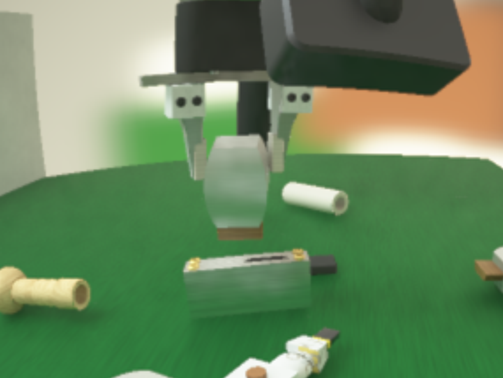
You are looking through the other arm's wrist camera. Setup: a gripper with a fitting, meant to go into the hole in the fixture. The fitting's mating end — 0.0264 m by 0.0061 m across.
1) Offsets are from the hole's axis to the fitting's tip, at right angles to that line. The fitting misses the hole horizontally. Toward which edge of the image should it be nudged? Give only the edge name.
right

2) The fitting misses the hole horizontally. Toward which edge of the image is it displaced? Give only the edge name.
left

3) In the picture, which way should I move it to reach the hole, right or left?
right

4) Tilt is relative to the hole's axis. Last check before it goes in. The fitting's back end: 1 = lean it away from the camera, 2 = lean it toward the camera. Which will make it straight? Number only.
1

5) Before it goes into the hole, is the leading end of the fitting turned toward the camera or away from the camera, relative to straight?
away

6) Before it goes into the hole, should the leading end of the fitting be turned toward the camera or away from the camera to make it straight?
toward
